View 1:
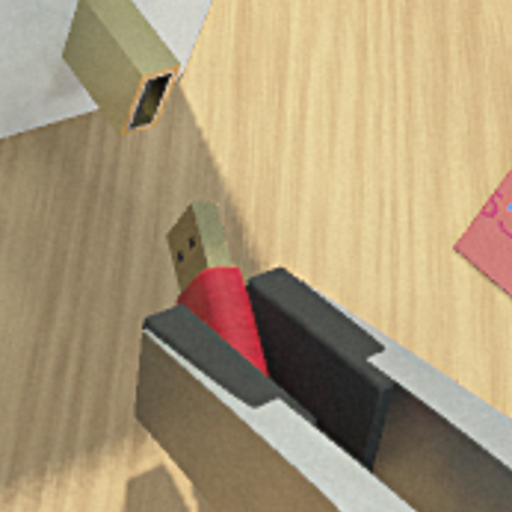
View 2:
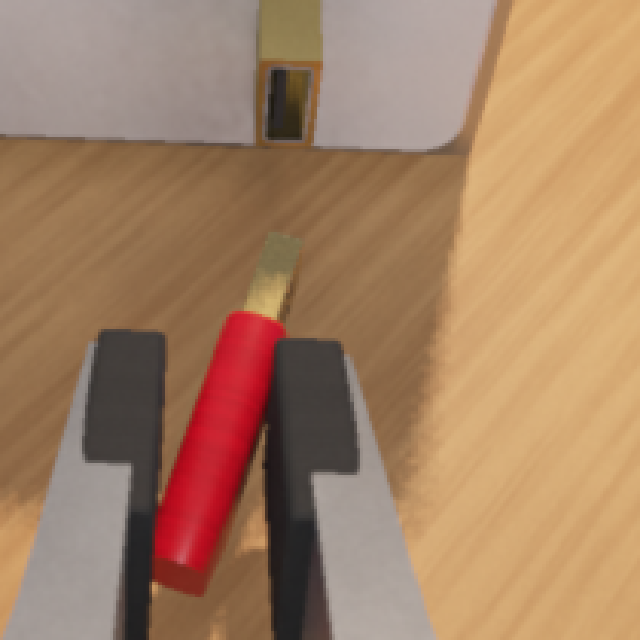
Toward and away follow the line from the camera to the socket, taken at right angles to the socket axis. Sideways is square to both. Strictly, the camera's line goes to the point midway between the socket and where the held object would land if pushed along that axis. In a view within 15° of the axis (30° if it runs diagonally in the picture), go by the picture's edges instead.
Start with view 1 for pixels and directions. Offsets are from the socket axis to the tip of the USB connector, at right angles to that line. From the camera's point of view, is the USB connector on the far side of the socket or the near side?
The far side

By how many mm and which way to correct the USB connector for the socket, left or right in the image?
5.7 mm right

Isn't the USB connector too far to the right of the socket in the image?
No

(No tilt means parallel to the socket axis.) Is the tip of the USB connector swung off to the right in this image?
Yes.
